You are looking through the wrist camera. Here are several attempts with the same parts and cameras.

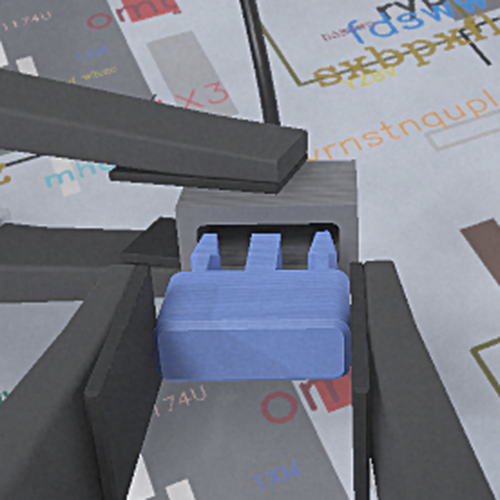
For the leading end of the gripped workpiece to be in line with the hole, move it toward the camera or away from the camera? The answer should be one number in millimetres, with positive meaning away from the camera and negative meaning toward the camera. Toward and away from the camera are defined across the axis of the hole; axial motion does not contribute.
0.0
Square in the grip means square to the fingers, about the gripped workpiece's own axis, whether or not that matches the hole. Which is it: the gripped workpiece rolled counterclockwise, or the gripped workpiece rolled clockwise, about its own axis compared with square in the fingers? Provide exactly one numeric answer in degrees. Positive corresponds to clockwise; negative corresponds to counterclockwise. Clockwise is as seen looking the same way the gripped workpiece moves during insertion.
0
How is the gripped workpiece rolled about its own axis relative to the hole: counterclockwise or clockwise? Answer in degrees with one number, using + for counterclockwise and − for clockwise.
0
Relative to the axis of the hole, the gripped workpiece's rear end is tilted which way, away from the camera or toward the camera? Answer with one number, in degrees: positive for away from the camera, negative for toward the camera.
0
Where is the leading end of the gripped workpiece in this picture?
(267, 251)

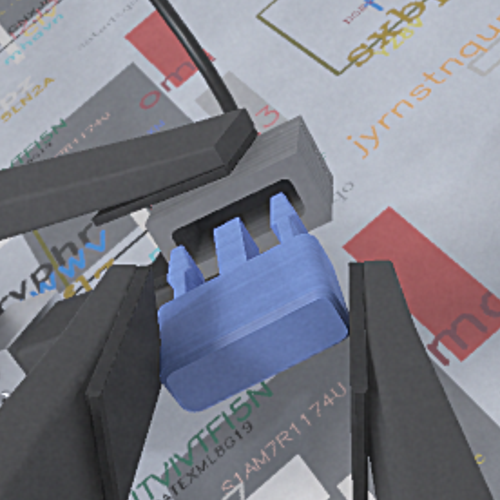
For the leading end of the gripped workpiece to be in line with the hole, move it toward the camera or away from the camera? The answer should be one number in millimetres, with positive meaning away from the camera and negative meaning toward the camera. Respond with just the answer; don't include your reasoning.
2.8
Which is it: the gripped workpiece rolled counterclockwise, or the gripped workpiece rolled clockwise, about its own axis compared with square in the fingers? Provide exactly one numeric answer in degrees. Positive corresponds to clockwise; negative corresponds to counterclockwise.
-25
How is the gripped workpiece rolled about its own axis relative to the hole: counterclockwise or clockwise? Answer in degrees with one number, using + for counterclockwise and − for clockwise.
0
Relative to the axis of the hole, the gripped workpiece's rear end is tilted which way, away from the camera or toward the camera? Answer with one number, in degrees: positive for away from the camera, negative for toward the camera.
3
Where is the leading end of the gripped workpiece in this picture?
(236, 237)

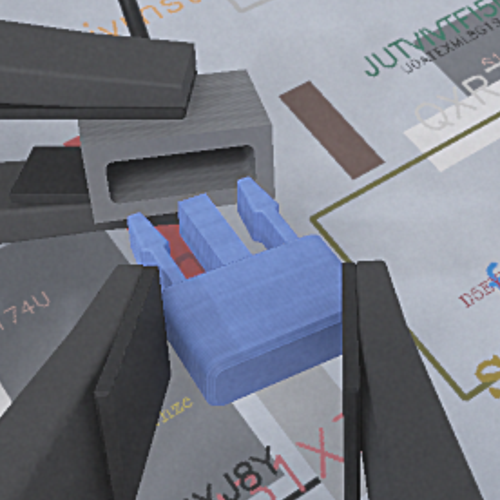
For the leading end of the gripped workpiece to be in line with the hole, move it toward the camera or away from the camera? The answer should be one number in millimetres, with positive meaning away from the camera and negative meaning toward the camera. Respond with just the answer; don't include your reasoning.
-2.1
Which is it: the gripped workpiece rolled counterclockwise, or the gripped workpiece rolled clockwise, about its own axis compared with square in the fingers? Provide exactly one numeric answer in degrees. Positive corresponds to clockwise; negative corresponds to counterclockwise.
7
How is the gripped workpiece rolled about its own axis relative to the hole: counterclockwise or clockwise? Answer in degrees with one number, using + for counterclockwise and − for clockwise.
0
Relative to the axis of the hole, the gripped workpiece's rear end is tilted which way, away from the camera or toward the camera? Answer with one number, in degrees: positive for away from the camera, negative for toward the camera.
14
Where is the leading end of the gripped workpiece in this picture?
(191, 212)

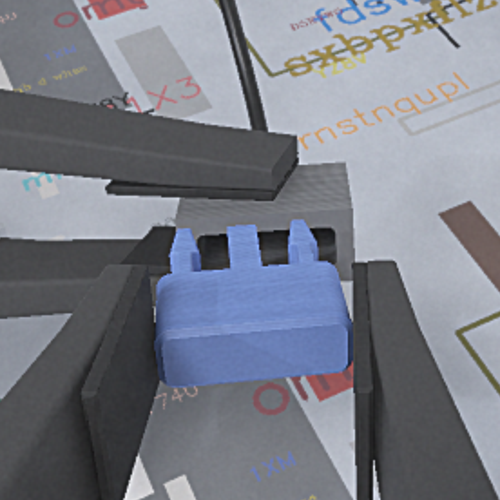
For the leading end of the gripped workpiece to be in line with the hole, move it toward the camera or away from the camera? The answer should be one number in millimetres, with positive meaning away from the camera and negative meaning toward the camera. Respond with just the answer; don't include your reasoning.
4.5
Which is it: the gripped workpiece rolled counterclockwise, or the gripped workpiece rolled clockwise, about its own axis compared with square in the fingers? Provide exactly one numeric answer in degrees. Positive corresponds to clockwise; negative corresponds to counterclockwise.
0
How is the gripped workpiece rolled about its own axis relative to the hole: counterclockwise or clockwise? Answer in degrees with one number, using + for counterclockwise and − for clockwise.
-2
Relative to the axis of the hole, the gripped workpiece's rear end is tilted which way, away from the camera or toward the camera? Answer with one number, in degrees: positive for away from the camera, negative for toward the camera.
2
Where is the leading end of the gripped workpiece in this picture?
(242, 242)

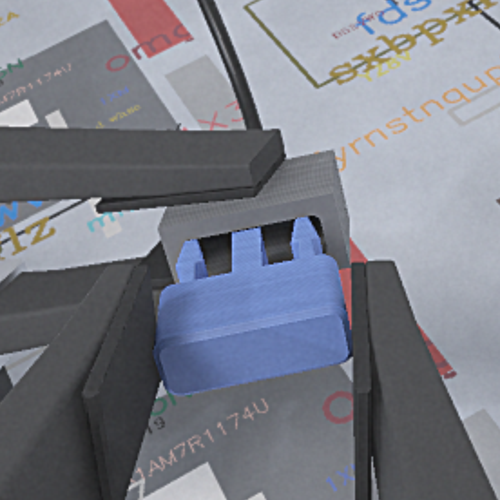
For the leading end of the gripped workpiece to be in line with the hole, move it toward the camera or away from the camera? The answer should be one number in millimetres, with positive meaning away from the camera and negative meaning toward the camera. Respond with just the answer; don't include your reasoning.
1.7
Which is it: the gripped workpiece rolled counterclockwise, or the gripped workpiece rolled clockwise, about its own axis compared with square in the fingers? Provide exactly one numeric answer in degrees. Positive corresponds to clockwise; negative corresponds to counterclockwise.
-9
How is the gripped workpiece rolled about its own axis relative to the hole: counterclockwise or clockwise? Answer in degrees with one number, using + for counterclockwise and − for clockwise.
-2
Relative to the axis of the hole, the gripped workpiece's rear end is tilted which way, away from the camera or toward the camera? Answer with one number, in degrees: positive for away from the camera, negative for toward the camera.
0
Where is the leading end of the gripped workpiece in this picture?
(250, 247)
